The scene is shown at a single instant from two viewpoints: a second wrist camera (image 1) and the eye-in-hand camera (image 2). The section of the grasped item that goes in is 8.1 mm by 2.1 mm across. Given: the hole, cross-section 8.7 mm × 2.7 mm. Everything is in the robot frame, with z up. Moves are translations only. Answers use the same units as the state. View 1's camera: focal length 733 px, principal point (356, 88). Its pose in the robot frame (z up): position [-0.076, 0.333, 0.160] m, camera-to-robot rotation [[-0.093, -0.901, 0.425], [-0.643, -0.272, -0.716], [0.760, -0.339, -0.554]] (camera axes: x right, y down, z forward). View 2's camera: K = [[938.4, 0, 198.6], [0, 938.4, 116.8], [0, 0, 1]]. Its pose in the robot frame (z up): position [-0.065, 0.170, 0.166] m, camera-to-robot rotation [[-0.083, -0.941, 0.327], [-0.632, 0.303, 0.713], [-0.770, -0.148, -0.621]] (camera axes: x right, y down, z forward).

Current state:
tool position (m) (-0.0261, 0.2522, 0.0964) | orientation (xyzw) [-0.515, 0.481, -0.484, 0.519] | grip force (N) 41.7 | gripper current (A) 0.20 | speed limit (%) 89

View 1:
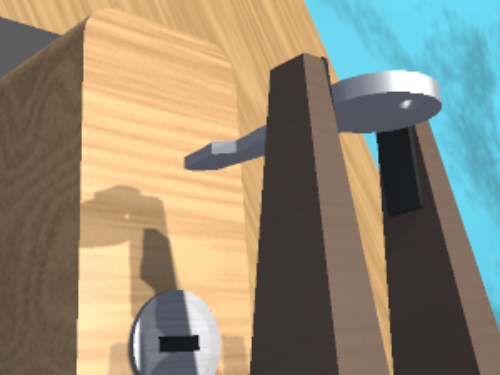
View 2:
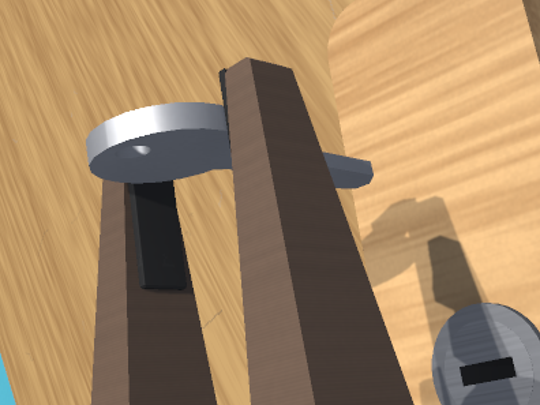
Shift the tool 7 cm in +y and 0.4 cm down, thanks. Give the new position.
(-0.0261, 0.3222, 0.0924)
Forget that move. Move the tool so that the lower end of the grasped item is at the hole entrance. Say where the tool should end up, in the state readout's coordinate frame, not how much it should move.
(-0.0544, 0.2448, 0.0844)
